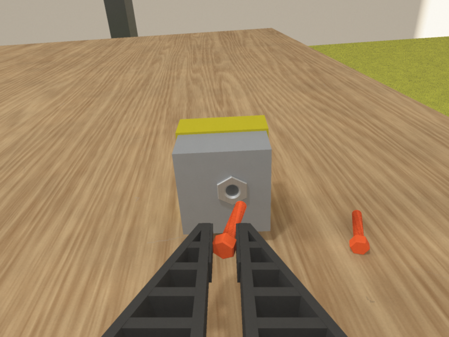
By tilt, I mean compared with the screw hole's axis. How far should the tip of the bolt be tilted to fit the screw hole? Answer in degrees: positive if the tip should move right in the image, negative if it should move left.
-16.1°

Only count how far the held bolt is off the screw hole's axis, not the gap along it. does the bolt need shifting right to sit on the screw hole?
no

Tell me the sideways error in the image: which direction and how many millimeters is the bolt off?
Right, 4 mm
